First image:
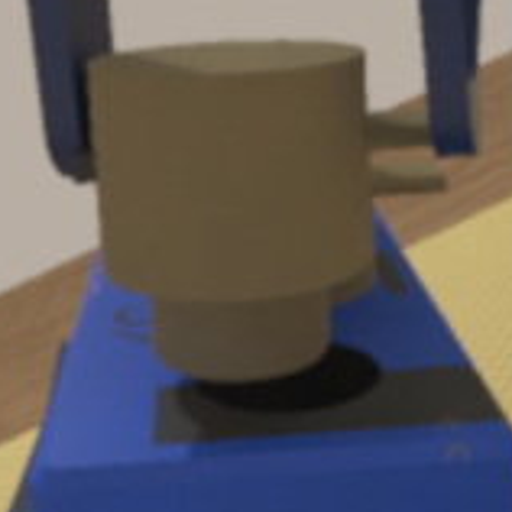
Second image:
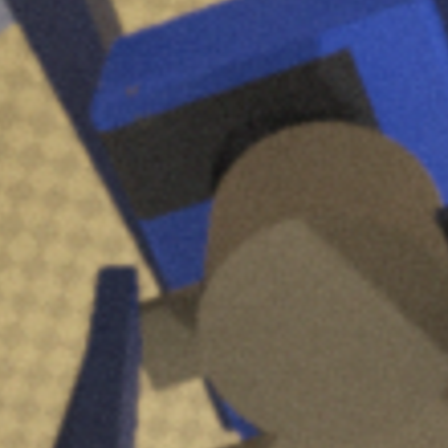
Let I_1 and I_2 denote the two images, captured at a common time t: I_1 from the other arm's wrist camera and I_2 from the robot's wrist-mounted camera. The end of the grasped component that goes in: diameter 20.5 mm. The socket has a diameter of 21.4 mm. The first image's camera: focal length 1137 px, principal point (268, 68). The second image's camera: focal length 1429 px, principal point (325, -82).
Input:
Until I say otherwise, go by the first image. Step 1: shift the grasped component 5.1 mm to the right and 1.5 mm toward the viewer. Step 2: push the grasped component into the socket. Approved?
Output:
Yes. It's already straight, so go ahead.
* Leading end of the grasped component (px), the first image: (241, 346)
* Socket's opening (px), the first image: (287, 373)
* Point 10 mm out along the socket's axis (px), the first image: (283, 288)
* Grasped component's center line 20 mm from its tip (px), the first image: (233, 176)
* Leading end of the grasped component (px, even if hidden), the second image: (326, 189)
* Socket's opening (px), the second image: (287, 180)
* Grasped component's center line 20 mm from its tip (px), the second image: (328, 268)
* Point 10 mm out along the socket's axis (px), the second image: (287, 217)
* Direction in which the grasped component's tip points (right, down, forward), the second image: [-0.01, -0.31, 0.95]
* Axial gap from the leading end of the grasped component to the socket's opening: 2.9 mm
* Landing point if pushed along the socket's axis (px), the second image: (326, 179)
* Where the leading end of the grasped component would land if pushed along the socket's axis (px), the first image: (242, 370)
